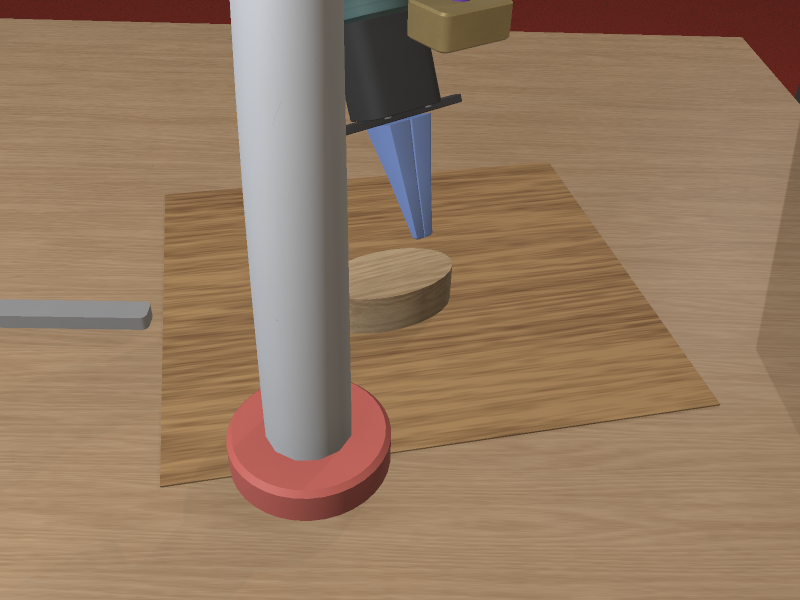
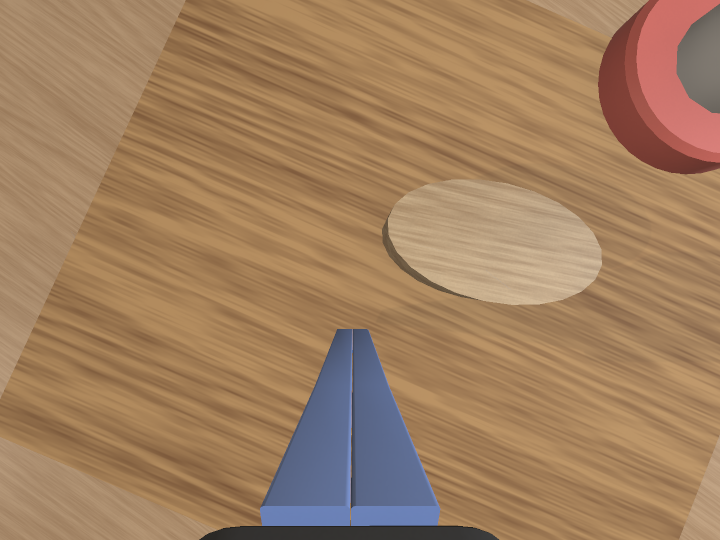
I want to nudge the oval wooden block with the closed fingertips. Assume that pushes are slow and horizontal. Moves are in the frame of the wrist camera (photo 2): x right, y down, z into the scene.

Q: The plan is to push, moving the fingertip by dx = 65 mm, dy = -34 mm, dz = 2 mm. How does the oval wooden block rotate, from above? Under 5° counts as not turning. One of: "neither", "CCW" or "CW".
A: CCW

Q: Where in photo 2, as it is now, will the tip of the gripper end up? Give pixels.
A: [493, 258]

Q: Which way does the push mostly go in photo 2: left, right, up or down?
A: right

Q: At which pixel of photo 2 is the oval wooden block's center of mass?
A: [482, 245]

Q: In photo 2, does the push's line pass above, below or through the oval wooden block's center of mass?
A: Below it
